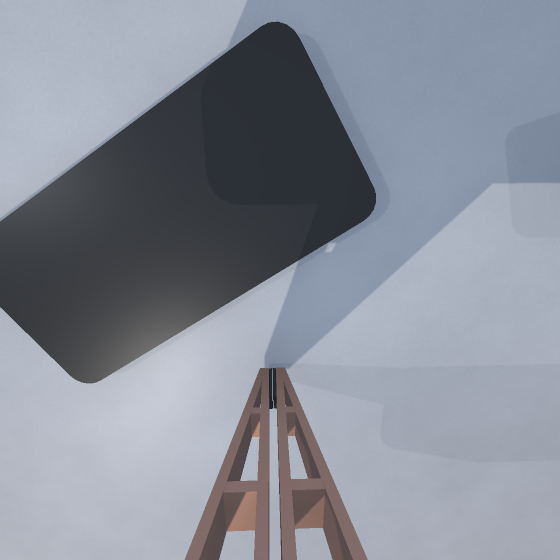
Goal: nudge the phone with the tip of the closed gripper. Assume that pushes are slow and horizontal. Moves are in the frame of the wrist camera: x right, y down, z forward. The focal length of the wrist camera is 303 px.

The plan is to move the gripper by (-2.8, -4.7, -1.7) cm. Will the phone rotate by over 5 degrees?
No.

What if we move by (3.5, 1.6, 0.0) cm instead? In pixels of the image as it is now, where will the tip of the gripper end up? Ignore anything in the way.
(353, 411)

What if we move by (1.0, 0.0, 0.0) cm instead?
(294, 373)
